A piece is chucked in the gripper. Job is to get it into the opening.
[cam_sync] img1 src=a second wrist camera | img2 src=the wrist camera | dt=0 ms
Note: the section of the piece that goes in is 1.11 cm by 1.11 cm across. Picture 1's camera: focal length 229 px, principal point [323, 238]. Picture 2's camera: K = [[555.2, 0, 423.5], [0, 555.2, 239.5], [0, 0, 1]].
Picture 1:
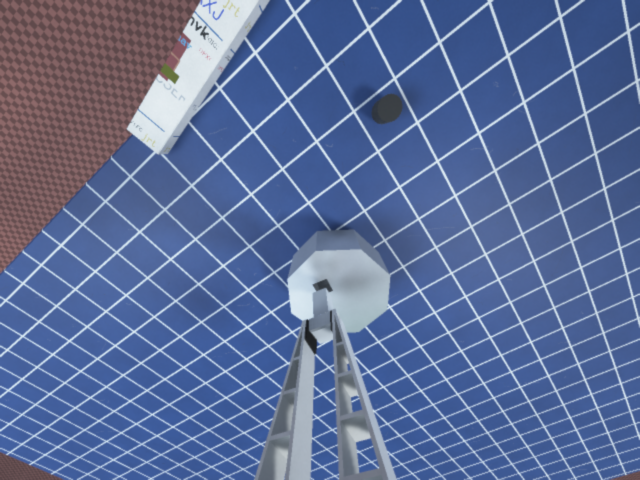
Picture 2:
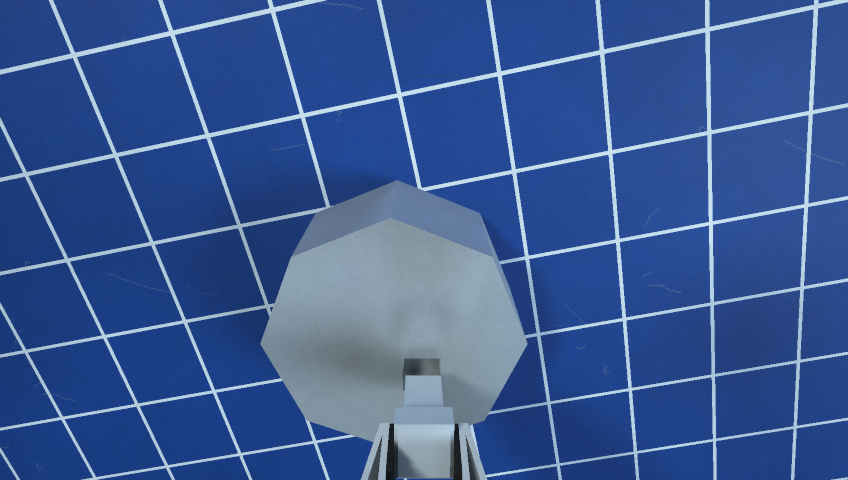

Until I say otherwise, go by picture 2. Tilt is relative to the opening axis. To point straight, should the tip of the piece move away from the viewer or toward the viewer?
toward
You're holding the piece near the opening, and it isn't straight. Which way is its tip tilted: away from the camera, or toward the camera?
away
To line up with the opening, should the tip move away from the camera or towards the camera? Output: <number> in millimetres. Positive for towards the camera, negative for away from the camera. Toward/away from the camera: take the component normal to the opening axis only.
-0.1
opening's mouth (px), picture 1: [322, 287]
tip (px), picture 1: [322, 295]
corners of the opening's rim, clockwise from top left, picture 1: [312, 284], [326, 278], [333, 290], [318, 296]
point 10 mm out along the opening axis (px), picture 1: [322, 295]
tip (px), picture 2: [423, 391]
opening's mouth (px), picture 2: [421, 374]
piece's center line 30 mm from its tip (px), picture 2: [424, 444]
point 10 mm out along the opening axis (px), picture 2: [421, 393]
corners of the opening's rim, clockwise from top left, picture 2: [402, 358], [440, 358], [440, 390], [402, 390]
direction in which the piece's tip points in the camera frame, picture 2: [-0.01, -0.20, 0.98]
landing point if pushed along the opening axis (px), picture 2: [423, 374]
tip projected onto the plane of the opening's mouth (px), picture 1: [322, 287]
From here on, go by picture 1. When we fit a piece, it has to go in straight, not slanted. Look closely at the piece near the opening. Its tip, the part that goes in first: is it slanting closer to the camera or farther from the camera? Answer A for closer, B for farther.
A
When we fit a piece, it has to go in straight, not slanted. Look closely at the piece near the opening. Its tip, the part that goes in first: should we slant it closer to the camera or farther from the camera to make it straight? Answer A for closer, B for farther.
B
